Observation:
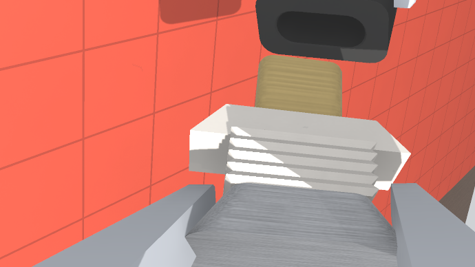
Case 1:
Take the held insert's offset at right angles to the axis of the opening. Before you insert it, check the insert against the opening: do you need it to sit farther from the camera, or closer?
Closer
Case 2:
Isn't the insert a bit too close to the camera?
No
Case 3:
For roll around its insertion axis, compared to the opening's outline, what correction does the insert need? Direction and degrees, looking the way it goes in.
Counterclockwise 15°
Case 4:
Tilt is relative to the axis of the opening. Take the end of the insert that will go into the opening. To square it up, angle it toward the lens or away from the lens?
Away from the lens
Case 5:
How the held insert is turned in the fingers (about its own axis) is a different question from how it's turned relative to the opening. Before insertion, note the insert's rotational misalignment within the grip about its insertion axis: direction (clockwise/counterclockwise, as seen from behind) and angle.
Clockwise, 14°
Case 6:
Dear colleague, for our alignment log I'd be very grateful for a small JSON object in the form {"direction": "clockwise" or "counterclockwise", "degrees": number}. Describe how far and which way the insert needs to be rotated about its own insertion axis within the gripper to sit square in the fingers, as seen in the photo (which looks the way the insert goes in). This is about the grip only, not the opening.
{"direction": "counterclockwise", "degrees": 14}
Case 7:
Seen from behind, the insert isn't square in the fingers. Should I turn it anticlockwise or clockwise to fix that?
anticlockwise
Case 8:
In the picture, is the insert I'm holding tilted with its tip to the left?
Yes
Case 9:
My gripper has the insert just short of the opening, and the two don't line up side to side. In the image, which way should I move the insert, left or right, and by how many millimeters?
Right, 1.4 mm
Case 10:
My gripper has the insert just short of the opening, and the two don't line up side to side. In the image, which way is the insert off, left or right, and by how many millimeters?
Left, 1.4 mm
